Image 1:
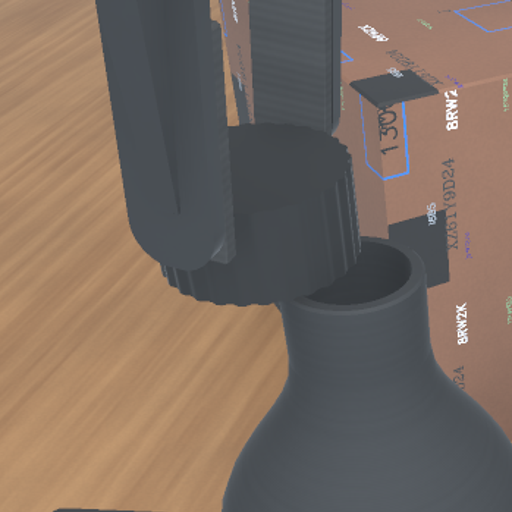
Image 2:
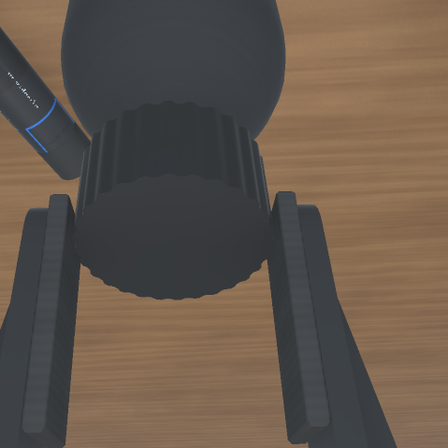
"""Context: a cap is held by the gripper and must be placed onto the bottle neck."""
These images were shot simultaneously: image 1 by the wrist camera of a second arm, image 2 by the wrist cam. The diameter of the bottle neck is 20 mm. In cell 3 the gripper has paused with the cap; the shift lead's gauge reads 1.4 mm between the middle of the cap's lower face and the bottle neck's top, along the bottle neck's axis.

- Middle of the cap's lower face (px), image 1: (262,252)
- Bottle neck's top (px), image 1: (351,271)
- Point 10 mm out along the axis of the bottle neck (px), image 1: (343,206)
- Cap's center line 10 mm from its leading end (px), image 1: (251,187)
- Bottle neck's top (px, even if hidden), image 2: (177,225)
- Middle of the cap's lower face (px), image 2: (172,177)
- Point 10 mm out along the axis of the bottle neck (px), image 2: (178,273)
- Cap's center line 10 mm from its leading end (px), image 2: (173,229)
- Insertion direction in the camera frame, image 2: [-0.02, -0.82, 0.57]
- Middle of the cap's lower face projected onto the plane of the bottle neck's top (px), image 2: (172,171)
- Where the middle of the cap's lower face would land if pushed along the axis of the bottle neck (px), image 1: (264,261)

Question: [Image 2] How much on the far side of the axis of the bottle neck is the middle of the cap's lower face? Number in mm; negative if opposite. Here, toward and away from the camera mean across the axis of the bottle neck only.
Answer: -12.6

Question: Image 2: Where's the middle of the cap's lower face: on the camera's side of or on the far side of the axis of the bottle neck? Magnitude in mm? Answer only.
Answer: Camera's side, 12.6 mm

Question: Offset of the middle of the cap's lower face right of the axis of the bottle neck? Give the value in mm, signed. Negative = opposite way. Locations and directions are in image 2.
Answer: -0.5

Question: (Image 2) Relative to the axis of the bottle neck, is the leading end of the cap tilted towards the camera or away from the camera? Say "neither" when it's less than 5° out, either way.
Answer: neither

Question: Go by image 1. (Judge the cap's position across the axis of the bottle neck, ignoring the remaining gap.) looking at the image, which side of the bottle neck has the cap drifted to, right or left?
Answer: left

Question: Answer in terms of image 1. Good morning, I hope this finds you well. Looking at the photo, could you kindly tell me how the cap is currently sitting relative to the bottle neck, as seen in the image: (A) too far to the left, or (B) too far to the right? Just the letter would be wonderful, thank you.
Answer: A

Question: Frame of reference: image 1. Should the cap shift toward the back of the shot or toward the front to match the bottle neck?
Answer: Toward the front

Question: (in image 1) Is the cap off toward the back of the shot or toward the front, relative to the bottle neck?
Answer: Toward the back
